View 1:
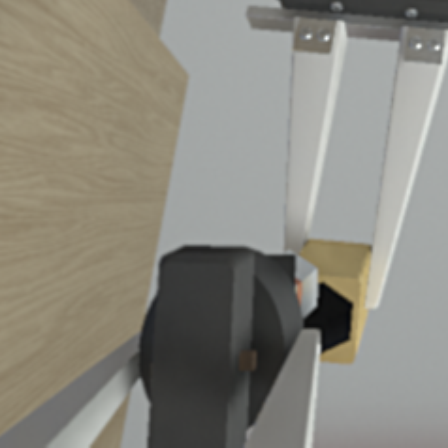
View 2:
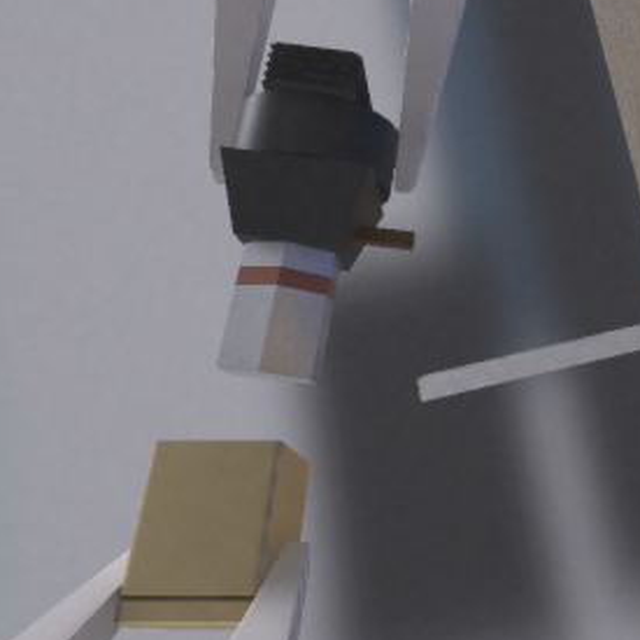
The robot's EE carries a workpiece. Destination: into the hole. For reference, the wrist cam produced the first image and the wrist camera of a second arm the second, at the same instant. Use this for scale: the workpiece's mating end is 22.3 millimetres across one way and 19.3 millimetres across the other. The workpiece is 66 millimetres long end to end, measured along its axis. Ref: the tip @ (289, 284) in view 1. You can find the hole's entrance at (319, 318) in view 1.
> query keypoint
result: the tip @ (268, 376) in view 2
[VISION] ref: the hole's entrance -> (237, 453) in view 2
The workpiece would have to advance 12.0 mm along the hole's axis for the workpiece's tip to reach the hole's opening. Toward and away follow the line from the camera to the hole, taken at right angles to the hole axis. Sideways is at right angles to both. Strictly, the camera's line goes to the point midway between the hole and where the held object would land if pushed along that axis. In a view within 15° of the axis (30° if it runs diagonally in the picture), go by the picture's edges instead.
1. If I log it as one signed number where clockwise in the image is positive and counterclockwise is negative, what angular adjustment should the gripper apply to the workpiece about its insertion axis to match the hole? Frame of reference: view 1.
6°
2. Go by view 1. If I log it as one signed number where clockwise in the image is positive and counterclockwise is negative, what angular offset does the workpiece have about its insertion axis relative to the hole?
-6°
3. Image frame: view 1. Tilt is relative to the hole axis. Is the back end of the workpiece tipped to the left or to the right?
left
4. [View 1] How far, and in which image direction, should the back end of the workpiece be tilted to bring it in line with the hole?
8° to the right
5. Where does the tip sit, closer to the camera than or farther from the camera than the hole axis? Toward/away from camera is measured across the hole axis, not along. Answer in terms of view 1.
closer
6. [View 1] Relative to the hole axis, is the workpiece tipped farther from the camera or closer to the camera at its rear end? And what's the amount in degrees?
6° closer
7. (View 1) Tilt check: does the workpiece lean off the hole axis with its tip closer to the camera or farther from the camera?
farther
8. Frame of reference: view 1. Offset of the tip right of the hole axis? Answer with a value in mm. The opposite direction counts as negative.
-14.3
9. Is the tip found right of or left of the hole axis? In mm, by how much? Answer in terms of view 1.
14.3 mm left
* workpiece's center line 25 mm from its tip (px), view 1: (259, 308)
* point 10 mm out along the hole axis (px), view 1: (313, 333)
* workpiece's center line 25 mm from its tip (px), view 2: (293, 258)
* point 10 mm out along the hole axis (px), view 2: (245, 405)
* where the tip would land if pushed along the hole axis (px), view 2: (258, 438)
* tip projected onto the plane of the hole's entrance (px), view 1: (298, 268)
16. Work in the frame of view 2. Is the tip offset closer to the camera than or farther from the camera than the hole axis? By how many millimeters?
18.2 mm closer
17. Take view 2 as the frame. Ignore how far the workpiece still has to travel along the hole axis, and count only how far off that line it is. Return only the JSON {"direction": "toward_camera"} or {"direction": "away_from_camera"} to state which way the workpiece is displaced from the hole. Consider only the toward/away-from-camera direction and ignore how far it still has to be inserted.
{"direction": "toward_camera"}
